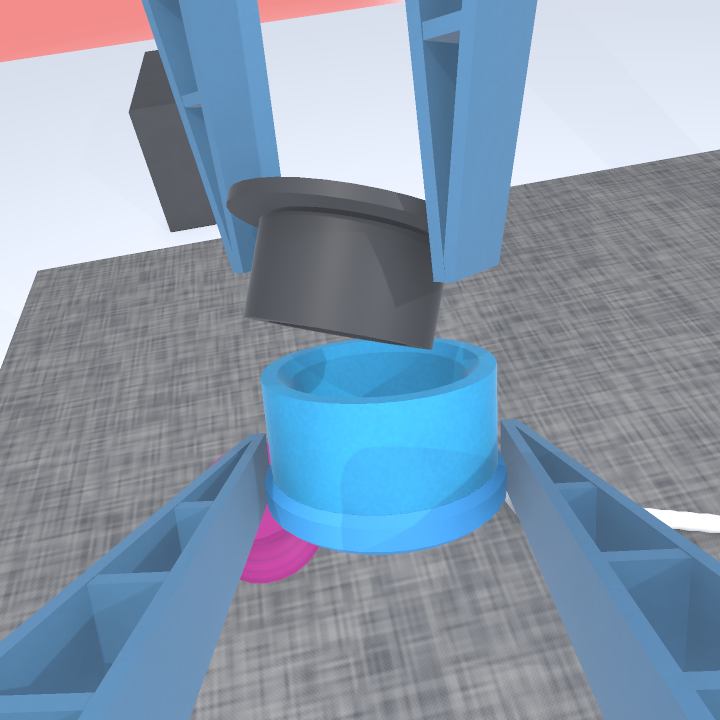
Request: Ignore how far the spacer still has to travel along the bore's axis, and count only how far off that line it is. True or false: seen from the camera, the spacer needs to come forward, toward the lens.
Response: False

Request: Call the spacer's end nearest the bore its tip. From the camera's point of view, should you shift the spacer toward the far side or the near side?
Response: The far side

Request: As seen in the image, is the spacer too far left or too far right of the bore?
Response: Too far left

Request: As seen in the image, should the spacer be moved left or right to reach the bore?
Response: Right

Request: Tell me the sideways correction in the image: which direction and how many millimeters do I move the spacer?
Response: Right, 6 mm

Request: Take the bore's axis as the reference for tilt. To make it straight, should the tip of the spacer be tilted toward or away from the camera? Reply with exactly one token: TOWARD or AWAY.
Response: AWAY

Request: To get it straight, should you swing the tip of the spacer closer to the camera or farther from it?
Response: farther

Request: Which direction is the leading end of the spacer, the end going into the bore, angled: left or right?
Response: left

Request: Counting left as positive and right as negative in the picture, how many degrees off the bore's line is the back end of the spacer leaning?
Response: -14.1°

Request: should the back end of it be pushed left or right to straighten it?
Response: left
